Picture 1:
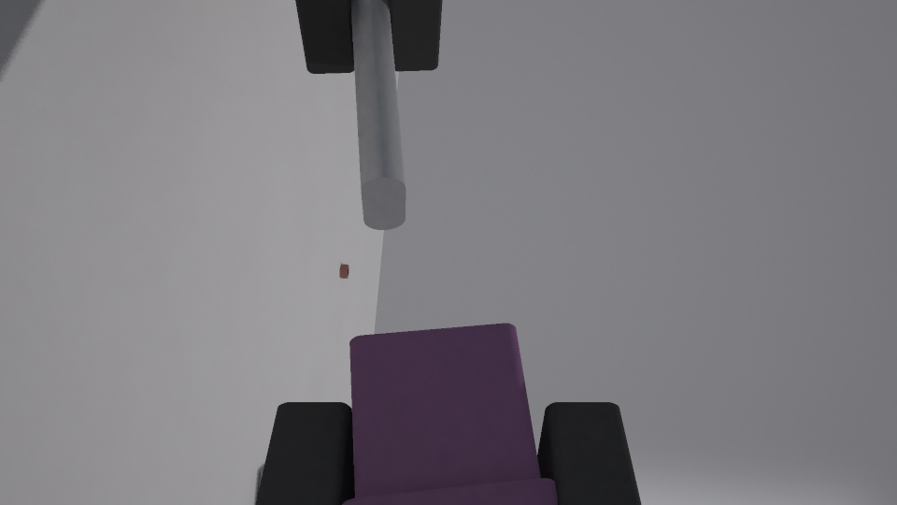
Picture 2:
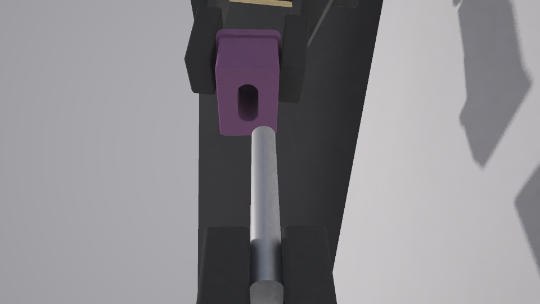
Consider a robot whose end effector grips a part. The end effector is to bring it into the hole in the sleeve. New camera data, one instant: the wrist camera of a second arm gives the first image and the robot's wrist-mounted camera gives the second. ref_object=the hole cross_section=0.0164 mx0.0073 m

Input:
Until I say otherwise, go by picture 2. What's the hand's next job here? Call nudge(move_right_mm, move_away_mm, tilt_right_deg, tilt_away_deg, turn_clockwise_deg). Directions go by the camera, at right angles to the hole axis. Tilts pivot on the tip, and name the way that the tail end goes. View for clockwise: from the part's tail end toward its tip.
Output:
nudge(-5.3, 3.8, 0, 1, 2)

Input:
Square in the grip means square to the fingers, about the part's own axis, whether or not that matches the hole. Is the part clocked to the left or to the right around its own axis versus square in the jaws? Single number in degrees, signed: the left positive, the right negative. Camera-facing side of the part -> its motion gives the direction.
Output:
0
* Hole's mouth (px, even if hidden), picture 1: (431, 367)
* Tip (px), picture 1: (384, 205)
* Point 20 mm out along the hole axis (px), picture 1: (420, 250)
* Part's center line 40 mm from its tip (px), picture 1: (371, 27)
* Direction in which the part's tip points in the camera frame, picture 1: [0.11, 0.88, -0.46]
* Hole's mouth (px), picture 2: (247, 103)
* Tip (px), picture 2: (263, 146)
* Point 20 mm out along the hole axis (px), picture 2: (246, 141)
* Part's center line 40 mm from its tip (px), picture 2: (266, 262)
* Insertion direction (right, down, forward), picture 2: [-0.02, -0.69, 0.72]
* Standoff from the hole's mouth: 27 mm
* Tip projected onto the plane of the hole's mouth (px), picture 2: (262, 95)
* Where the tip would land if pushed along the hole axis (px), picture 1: (395, 362)

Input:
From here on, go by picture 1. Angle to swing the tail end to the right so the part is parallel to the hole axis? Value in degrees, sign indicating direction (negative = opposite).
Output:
0
